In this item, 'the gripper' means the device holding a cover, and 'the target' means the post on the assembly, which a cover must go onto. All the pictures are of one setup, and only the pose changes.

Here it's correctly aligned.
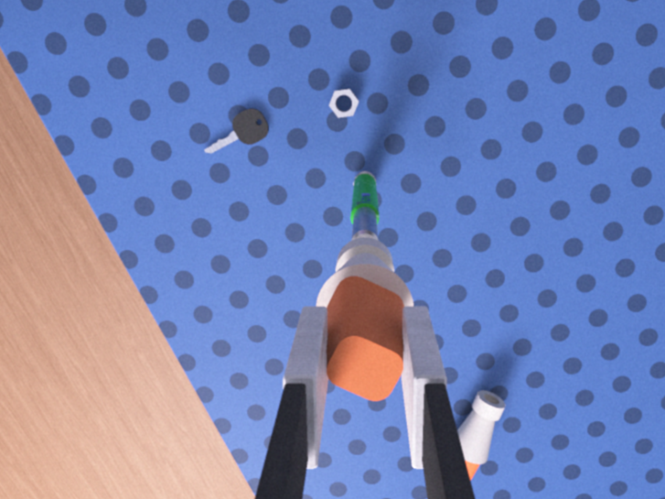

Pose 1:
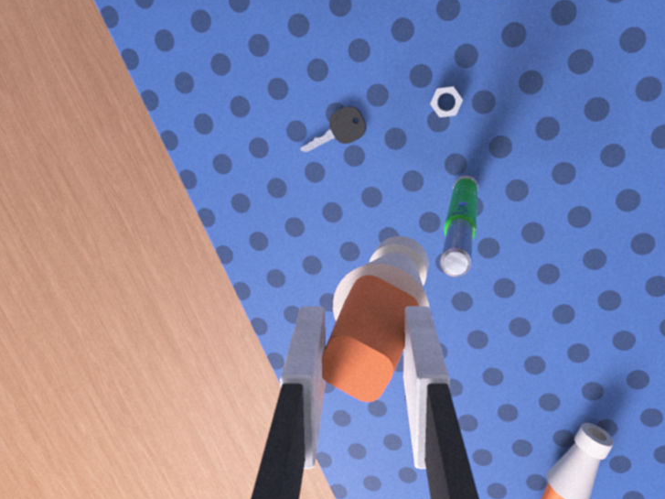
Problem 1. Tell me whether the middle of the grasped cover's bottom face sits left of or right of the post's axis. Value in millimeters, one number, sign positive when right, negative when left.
-19.2
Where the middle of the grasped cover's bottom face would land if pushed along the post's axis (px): [402, 258]
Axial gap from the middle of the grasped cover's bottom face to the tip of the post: 5.8 mm
